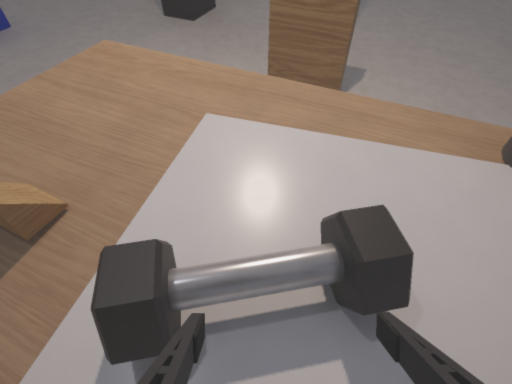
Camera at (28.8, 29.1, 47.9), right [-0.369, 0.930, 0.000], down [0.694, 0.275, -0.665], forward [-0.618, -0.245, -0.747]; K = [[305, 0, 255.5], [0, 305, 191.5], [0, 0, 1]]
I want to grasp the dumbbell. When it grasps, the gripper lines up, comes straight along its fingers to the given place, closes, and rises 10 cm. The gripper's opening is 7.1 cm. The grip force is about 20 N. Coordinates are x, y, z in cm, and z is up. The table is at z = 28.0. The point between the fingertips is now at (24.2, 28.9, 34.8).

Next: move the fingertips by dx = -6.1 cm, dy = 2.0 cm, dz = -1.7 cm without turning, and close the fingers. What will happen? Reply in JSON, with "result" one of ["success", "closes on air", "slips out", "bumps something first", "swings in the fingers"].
{"result": "slips out"}

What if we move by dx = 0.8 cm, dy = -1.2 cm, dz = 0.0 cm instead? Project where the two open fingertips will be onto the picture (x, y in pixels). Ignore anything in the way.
(169, 331) and (343, 330)

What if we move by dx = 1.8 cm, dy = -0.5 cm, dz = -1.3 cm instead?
(176, 372) and (348, 372)
